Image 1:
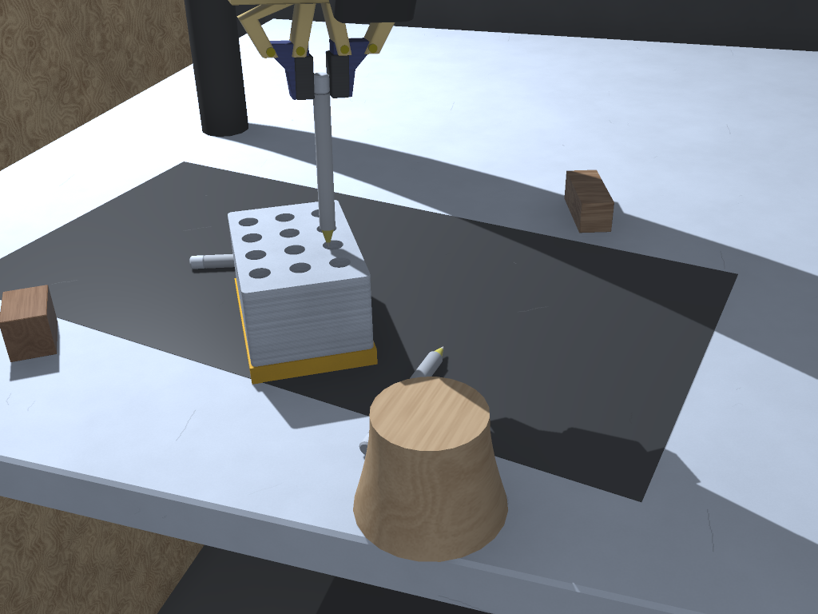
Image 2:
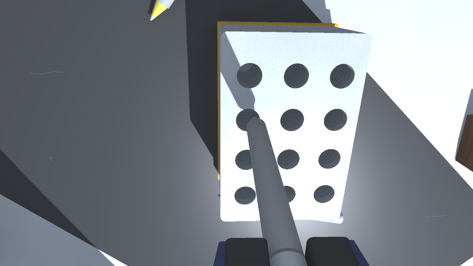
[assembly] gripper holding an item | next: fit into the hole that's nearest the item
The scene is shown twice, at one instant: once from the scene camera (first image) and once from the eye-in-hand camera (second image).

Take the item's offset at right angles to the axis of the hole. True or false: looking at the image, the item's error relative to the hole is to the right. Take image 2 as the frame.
True
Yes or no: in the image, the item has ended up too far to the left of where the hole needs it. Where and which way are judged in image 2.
No
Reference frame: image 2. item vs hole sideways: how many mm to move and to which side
3.3 mm, left
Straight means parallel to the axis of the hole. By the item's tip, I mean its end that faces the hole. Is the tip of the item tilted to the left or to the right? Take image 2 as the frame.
The tip is tilted to the right.
